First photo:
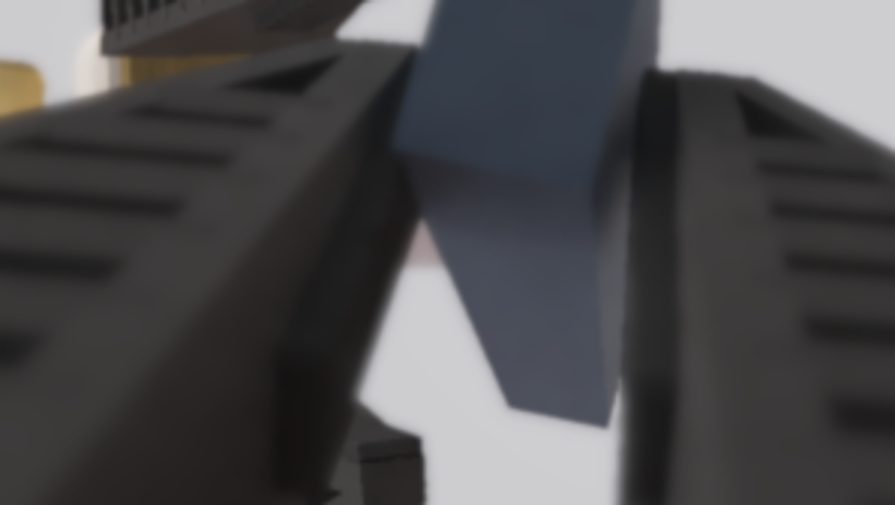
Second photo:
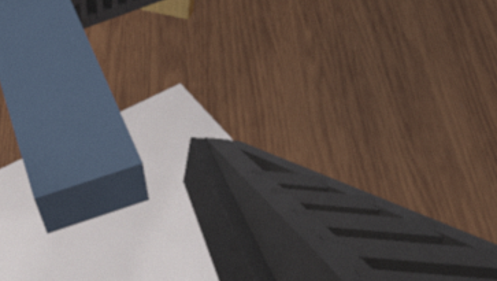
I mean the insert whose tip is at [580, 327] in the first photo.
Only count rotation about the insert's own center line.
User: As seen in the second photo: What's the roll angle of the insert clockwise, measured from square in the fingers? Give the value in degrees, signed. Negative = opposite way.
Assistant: -8
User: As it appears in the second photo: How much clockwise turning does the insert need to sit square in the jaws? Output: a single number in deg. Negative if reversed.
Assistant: 8
